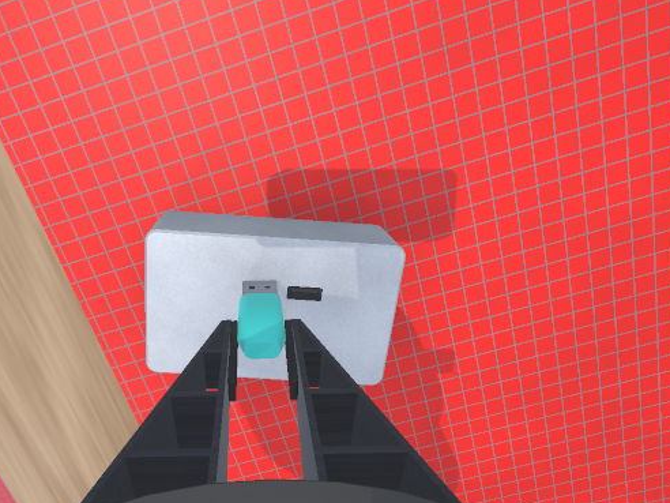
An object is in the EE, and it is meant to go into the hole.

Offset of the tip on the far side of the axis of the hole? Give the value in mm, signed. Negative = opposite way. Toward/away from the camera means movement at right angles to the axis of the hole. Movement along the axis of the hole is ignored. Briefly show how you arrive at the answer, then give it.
Tip at [259, 286], hole at [304, 293]
Gap along the axis ≈ 2.1 mm
Pushed straight in, it lands at [259, 283]
Its miss has a component of 15.9 px to the near side
Scale that way ≈ 2.54 px/mm
Offset = 15.9 / 2.54 = 6.3 mm
=> -6.3

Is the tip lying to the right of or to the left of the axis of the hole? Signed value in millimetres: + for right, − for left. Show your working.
Tip at [259, 286], hole at [304, 293]
Gap along the axis ≈ 2.1 mm
Pushed straight in, it lands at [259, 283]
Its miss has a component of 43.1 px left
Scale that way ≈ 2.77 px/mm
Offset = 43.1 / 2.77 = 15.6 mm
=> -15.6

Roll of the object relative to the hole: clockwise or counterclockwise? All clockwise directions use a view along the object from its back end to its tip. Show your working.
Across its tip, its midline runs from [242, 286] to [276, 285]
Matched to the hole, that would run from [242, 285] to [276, 287]
So it's rolled about 5° counterclockwise
=> counterclockwise

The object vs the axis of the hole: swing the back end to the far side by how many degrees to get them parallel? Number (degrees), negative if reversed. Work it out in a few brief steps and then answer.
If it were straight, the object would be seen about 23° from end-on
It's seen about 26° from end-on
Its back end leans 26 - 23 = 3° to the far side, so its tip points to the near side
=> -3

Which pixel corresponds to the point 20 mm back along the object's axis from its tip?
[260, 313]

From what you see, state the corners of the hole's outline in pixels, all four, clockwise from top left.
[287, 285], [322, 288], [321, 301], [286, 299]

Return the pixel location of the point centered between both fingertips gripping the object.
[261, 329]

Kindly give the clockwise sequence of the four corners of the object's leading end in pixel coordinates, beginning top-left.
[242, 280], [276, 280], [276, 291], [242, 292]

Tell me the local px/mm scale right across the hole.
2.8

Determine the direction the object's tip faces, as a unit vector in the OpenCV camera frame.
[-0.01, -0.36, 0.93]
